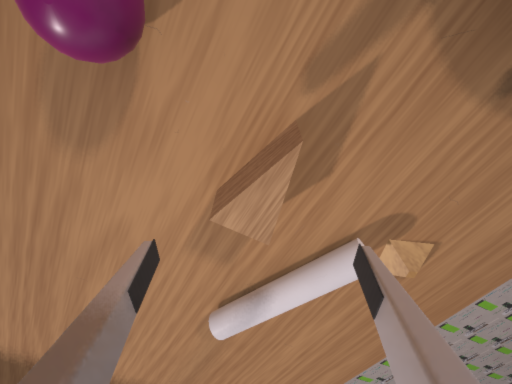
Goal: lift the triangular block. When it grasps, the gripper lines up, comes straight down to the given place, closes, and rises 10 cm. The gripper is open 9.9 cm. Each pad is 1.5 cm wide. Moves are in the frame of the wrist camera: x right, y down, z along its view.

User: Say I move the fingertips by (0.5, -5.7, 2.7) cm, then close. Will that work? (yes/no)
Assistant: yes

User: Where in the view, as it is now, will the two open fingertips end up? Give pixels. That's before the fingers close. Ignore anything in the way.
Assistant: (181, 145) and (346, 148)

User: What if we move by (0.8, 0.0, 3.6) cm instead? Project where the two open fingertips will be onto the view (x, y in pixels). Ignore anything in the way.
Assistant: (190, 237) and (346, 241)

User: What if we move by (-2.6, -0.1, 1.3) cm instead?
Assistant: (118, 241) and (298, 246)

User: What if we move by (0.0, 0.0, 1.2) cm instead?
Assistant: (165, 244) and (347, 249)

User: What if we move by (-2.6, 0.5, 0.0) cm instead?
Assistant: (106, 259) and (304, 264)
